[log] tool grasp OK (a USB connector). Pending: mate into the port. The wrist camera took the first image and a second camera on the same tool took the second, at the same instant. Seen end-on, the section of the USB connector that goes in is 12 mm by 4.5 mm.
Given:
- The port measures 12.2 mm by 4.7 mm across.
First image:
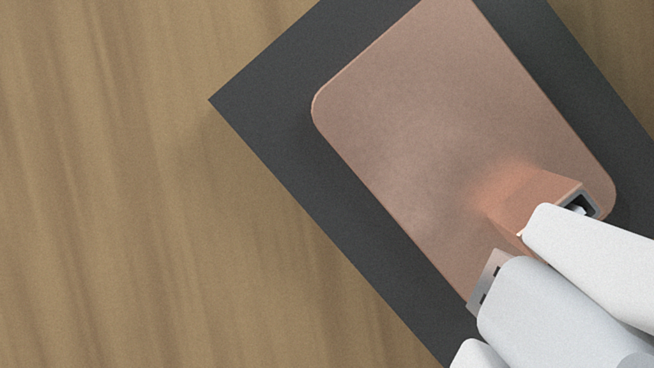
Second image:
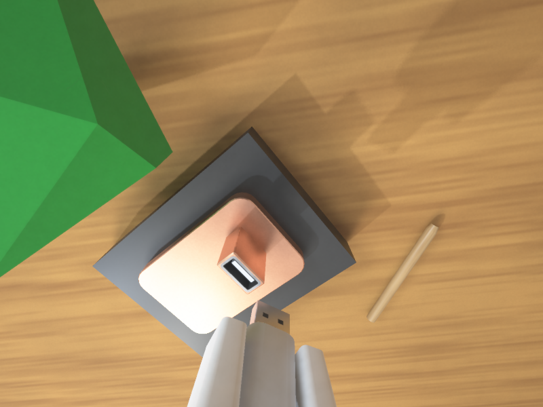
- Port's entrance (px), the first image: (562, 224)
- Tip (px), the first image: (490, 281)
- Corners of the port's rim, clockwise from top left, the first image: (527, 236), (581, 192), (596, 212), (543, 255)
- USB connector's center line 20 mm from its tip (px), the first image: (537, 318)
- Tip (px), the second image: (271, 311)
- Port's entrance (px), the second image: (240, 274)
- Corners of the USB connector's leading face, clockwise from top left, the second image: (257, 299), (290, 313), (284, 323), (252, 309)
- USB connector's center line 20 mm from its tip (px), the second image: (266, 361)
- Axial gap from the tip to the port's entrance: 2 mm
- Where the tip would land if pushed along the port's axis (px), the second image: (271, 308)
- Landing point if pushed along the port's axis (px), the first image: (487, 279)
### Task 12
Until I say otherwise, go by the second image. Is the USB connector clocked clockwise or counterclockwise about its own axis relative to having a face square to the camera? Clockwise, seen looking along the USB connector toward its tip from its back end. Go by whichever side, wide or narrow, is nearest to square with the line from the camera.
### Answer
Clockwise
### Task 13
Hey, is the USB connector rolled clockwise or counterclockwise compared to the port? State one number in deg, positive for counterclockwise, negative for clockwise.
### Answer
+24
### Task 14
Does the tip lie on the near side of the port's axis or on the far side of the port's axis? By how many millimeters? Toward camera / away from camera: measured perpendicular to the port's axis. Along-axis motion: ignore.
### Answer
Far side, 12 mm
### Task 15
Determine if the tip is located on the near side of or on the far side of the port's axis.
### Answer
Far side
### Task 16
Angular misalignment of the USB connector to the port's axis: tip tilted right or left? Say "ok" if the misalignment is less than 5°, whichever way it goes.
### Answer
ok
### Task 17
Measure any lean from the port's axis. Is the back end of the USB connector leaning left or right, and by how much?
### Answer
Left, 2°
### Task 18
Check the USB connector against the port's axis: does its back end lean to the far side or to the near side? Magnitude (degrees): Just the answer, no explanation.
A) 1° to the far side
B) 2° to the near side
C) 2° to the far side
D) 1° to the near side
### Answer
B
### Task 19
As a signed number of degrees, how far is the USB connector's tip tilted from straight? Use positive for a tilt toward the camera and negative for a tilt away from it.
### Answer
-2°
